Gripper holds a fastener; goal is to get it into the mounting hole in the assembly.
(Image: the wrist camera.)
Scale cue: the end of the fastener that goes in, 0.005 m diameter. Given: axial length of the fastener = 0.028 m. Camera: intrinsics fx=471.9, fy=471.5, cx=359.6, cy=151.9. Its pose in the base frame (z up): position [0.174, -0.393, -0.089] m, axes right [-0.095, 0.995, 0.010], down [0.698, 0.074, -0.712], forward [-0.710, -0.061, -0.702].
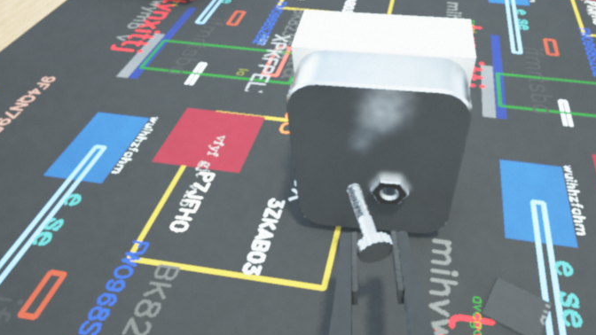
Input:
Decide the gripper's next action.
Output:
Tilt the fastener's back end 21° to the left, pivoting on its tip. Shift the fastener 14 mm to the right and 12 mm away from the viewer. Then push it straight in.
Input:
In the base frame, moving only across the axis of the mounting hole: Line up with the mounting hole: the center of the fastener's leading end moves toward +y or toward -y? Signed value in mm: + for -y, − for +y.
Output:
-13
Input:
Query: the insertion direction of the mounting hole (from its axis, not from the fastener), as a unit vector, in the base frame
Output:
[-1.00, 0.00, 0.00]
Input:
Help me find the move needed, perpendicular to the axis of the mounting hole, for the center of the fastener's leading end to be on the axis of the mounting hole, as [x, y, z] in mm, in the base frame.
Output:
[0.0, 13.2, -12.5]
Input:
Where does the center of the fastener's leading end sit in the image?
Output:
[353, 188]
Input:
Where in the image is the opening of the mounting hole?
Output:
[389, 193]
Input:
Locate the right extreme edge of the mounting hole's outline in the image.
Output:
[396, 194]
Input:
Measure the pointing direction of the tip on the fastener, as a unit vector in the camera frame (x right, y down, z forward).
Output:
[-0.27, -0.69, 0.68]
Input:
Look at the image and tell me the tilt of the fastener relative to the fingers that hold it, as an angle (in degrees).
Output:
25°
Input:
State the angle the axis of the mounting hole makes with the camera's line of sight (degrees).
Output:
49°
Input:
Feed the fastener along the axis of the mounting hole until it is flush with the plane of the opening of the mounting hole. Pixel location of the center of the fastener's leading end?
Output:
[356, 169]
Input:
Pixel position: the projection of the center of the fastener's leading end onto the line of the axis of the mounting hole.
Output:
[388, 212]
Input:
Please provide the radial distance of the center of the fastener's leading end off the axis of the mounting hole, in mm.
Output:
18 mm
